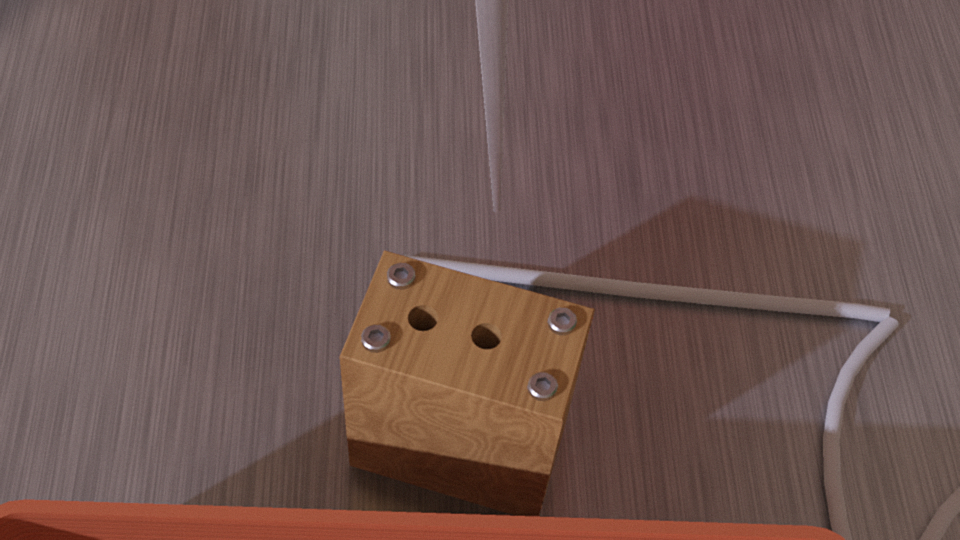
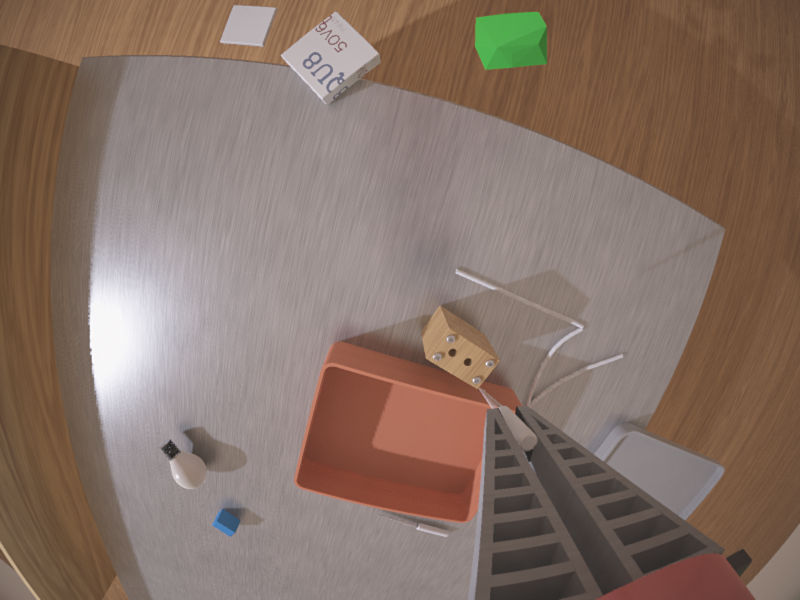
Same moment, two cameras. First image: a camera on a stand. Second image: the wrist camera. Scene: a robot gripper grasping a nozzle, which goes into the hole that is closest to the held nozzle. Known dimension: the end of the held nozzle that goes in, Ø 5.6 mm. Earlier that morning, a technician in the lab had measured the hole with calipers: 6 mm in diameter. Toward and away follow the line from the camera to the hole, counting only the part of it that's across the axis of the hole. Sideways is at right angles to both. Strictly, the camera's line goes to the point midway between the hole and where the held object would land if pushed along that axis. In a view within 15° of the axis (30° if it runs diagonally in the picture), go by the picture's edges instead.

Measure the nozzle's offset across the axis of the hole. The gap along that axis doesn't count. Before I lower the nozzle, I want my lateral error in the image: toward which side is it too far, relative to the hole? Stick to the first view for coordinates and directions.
The left.
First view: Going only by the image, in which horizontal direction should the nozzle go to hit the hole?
Rightward
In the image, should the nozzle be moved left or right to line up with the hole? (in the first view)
Right
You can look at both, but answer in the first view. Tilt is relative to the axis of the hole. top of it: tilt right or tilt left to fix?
right
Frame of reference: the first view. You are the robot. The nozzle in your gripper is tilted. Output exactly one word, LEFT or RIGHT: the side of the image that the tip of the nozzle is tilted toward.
RIGHT
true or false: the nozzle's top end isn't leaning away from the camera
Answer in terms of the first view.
false
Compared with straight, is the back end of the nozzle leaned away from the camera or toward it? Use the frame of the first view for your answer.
Away from the camera
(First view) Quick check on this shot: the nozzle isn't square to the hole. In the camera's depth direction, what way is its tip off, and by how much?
Toward the camera, 14°
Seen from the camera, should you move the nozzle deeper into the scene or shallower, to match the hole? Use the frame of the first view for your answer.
Shallower
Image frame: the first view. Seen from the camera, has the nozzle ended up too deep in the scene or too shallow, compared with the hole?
Too deep
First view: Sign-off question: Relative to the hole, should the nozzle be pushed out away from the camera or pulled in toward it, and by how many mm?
In toward the camera, 1 mm
